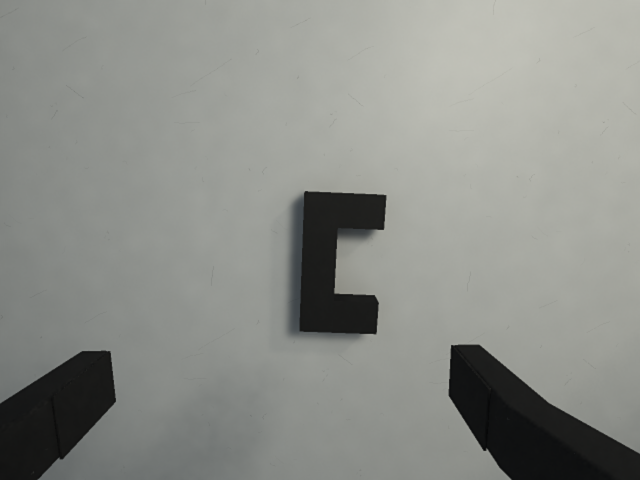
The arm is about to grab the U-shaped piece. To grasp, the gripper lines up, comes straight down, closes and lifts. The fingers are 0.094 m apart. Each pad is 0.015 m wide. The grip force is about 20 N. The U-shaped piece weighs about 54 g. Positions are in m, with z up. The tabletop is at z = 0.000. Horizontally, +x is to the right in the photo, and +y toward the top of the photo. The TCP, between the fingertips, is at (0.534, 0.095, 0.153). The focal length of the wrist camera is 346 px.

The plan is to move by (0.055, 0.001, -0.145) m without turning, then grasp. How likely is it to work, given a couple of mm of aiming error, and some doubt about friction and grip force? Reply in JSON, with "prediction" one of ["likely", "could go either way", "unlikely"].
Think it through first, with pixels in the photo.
Open fingertips: (314, 261) and (449, 259)
Their height above the table: 0.009 m
Way in: a finger hits the U-shaped piece at (313, 275).
Answer: {"prediction": "unlikely"}

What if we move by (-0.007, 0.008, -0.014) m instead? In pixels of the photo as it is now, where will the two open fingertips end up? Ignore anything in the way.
(113, 329) and (411, 324)

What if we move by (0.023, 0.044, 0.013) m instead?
(163, 222) and (583, 216)
